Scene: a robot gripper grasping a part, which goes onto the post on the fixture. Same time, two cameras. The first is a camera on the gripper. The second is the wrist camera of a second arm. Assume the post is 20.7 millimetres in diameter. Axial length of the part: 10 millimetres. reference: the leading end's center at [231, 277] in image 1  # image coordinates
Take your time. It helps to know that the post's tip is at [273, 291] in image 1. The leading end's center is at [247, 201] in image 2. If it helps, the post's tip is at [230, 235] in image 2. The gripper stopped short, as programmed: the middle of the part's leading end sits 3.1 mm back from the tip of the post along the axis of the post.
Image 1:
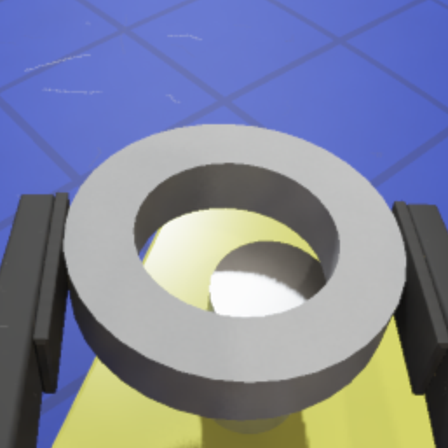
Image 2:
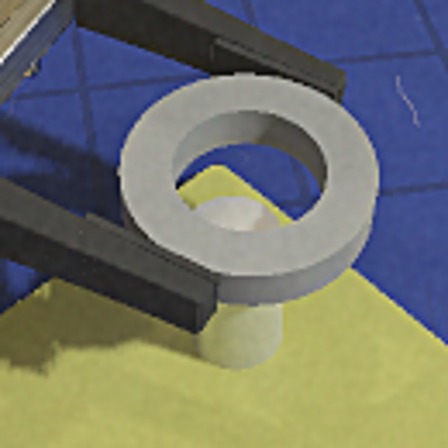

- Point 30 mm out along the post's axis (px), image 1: [307, 159]
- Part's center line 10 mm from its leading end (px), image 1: [237, 233]
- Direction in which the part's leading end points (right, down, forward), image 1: [-0.01, 0.65, 0.76]
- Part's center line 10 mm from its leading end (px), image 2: [249, 169]
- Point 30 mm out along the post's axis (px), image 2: [223, 134]
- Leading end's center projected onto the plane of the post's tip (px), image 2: [248, 210]
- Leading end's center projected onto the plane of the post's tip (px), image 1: [229, 288]

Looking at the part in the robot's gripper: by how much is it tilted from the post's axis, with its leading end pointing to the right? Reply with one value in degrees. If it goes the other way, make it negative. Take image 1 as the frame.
1

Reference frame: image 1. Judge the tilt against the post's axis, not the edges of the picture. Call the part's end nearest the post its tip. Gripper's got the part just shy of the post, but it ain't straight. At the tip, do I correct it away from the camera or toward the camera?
Away

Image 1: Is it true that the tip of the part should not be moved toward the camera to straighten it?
Yes

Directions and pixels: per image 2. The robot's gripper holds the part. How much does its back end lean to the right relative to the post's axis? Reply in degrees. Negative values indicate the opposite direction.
4

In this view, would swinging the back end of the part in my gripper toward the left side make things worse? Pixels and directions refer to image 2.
No
